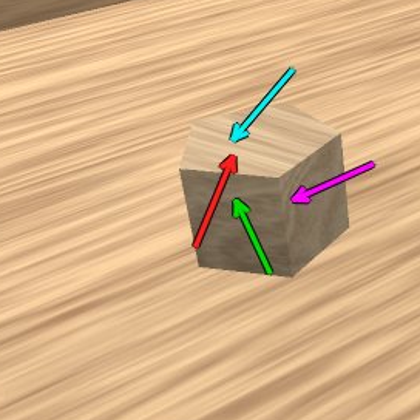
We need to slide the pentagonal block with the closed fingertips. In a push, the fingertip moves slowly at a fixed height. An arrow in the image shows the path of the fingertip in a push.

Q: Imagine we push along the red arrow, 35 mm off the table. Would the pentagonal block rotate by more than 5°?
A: Yes
